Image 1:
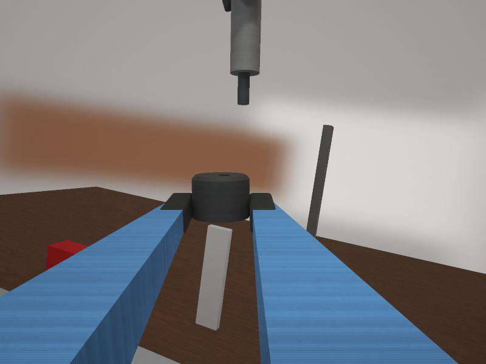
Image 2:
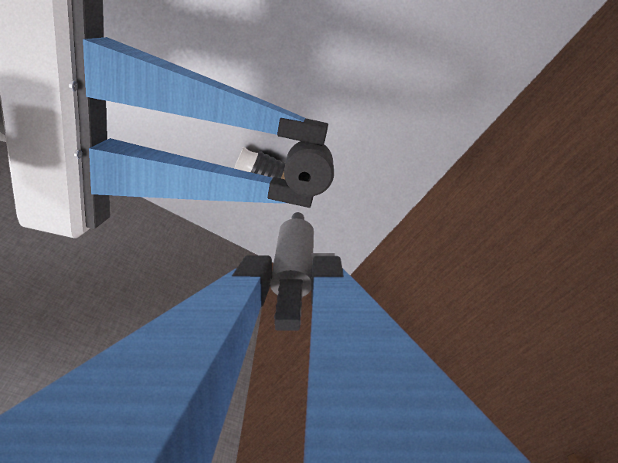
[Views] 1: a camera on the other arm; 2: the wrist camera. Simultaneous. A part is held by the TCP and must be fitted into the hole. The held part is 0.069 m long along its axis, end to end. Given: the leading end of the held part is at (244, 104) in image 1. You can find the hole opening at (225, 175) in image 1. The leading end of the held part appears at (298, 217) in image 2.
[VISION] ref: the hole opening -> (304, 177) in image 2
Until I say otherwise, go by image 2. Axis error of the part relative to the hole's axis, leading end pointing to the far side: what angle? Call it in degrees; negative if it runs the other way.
-1
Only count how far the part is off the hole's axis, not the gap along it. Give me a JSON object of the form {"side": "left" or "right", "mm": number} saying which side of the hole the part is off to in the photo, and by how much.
{"side": "left", "mm": 1.3}
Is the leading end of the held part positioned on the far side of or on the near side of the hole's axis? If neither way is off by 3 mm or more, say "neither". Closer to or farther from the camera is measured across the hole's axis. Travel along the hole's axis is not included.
far side
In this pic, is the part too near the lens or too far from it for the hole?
Too far
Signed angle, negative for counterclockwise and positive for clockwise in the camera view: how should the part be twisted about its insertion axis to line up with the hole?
11°
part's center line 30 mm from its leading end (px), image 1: (245, 26)
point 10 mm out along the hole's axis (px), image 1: (225, 151)
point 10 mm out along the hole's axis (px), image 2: (303, 185)
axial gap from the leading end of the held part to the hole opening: 28.7 mm
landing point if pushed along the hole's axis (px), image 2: (300, 192)
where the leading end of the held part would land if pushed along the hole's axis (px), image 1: (244, 175)
